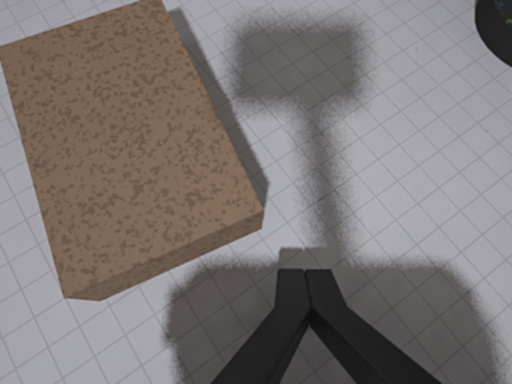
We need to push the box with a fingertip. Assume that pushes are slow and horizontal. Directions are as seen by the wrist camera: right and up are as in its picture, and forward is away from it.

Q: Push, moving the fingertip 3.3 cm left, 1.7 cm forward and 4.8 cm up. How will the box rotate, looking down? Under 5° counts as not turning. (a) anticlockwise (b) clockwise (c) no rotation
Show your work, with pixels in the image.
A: The push goes from [303, 279] to [216, 151].
In the image, it goes mostly up.
The center of mass is at [131, 139]. Projected to the push's height, it's at [133, 143].
The push's line passes right of the center of mass.
Pushing up, right of the center of mass, turns it counterclockwise.
Answer: a

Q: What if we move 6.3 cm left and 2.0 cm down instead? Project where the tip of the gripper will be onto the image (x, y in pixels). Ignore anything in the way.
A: [129, 333]

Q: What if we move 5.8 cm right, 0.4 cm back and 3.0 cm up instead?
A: [471, 198]
